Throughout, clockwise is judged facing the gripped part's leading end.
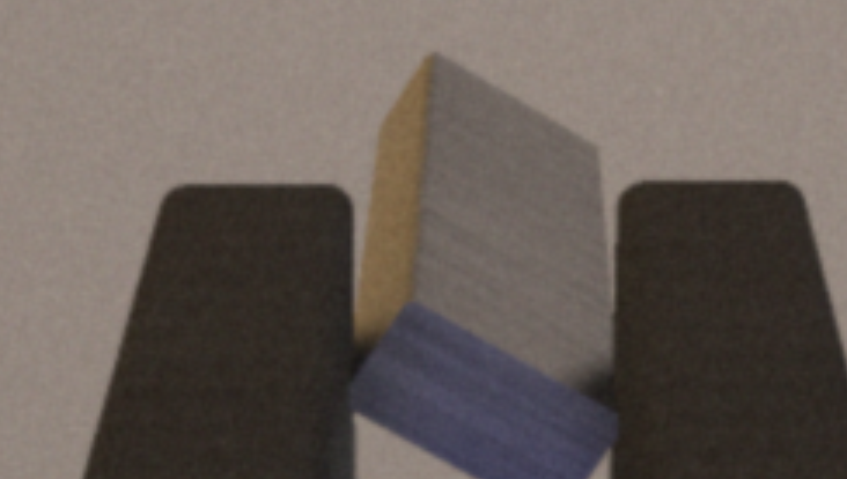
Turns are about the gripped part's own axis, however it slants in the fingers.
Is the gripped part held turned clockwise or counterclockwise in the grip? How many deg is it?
counterclockwise, 32°
